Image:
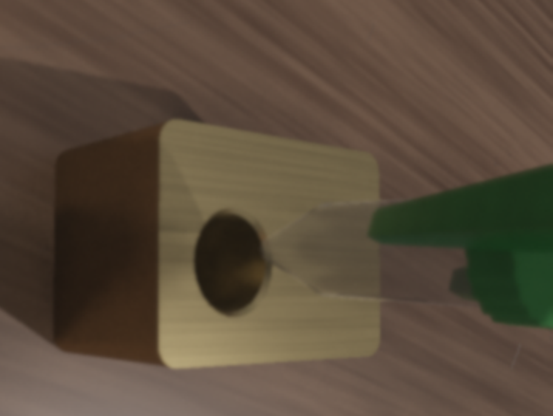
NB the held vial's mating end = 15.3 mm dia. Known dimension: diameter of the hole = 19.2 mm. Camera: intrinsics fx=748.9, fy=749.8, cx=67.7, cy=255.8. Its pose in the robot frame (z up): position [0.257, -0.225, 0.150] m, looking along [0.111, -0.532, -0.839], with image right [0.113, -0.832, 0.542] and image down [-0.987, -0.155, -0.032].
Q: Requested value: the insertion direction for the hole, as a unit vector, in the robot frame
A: [0.00, 0.00, -1.00]
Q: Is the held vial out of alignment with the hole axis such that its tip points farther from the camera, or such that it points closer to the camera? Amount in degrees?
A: farther, 2°
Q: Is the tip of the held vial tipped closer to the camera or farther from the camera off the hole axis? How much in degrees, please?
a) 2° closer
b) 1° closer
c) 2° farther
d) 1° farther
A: c
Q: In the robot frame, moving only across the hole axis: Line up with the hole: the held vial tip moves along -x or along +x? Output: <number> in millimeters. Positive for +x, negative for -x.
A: -2
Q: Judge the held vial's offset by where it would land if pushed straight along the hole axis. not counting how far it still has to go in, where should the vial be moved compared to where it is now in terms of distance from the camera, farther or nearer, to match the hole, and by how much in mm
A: farther, 2 mm
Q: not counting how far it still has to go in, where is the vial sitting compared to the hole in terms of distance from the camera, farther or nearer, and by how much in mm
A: nearer, 2 mm
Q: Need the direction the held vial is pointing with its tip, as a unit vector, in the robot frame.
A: [0.05, -0.03, -1.00]
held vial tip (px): [268, 249]
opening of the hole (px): [234, 262]
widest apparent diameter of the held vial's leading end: 21 px
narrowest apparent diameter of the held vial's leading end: 15 px
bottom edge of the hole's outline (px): [236, 312]
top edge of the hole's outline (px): [232, 212]
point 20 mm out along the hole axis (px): [320, 259]
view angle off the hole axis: 45°
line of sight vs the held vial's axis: 45°
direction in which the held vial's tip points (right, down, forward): [-0.51, -0.02, 0.86]
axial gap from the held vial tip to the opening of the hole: 10 mm
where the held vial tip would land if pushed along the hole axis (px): [227, 251]
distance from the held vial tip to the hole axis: 3 mm
